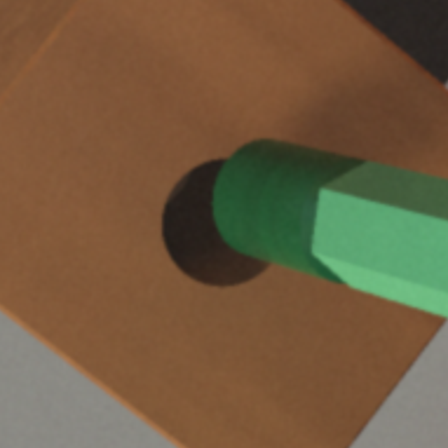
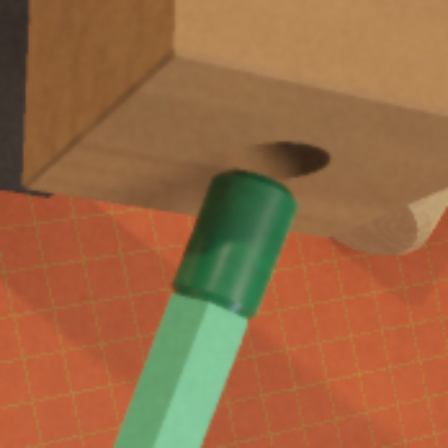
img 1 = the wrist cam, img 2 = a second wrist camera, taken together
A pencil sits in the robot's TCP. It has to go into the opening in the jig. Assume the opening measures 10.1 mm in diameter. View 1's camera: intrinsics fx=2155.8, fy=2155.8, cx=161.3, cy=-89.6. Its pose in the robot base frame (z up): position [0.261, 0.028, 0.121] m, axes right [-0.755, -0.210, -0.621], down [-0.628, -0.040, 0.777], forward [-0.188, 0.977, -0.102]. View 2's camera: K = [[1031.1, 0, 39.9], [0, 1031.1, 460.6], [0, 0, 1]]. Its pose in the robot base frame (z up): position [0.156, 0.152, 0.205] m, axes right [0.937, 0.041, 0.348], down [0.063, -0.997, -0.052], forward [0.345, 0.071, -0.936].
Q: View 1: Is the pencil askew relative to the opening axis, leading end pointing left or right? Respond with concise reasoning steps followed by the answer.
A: Leading end at [255, 195]
20 mm back along its center line: [416, 239]
If it were straight, that would be at [329, 244]
The difference has a component of 92.2 px right
At about 13.91 px/mm, that's 92.2 / 13.91 = 6.6 mm
Its back end leans asin(6.6 / 20) = 19° that way, so its leading end points left
Answer: left
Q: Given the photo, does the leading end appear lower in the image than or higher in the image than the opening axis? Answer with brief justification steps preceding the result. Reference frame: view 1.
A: Leading end at [255, 195], opening at [224, 222]
Gap along the axis ≈ 1.3 mm
Pushed straight in, it lands at [251, 192]
Its miss has a component of 29.2 px up in the image
Scale that way ≈ 12.76 px/mm
Offset = 29.2 / 12.76 = 2.3 mm
Answer: higher
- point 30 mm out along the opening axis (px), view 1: [336, 307]
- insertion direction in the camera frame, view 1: [-0.21, -0.04, 0.98]
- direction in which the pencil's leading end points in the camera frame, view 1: [-0.52, -0.04, 0.85]
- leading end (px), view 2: [258, 184]
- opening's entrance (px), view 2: [277, 161]
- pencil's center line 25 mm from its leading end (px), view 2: [168, 417]
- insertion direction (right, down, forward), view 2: [0.04, -1.00, 0.07]
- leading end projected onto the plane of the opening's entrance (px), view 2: [258, 171]
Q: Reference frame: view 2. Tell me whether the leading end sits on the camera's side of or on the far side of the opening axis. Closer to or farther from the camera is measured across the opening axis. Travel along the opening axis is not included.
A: far side
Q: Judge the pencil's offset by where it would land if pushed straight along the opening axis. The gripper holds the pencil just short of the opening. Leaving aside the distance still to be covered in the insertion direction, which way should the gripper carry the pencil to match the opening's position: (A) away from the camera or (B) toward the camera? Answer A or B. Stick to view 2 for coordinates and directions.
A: B
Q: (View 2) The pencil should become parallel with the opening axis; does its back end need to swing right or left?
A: right
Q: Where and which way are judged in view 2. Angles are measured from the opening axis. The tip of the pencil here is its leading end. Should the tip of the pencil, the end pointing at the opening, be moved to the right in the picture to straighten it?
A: No
